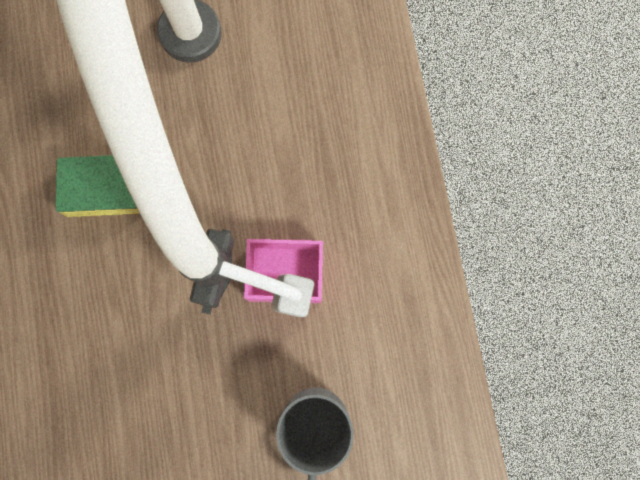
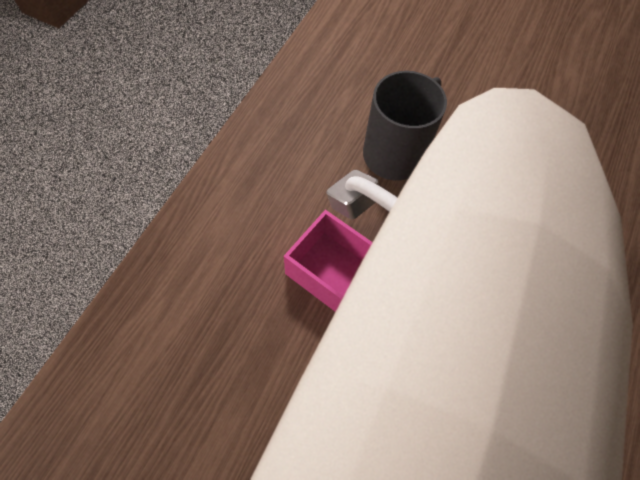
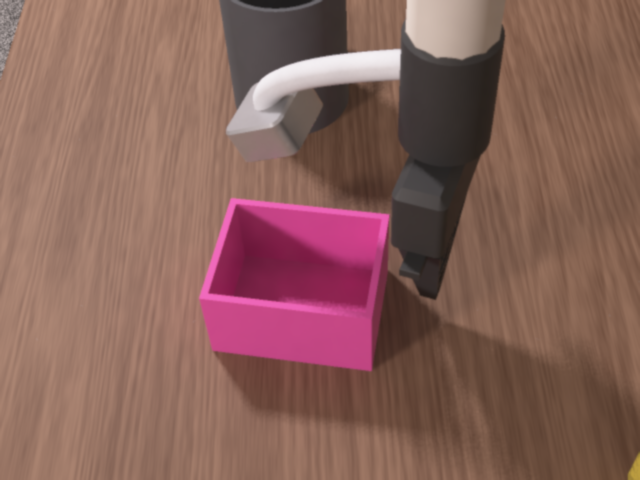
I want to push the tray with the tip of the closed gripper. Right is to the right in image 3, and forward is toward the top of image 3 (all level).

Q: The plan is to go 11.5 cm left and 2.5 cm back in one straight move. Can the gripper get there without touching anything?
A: No
